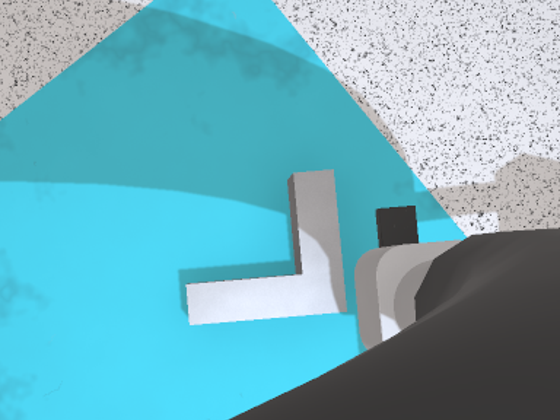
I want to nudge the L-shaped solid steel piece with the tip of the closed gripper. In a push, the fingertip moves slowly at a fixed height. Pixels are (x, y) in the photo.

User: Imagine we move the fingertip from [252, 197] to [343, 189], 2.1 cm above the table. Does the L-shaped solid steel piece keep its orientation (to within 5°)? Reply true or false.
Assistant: false

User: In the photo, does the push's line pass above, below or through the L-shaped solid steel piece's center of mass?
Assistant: Above it

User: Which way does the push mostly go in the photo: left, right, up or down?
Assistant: right
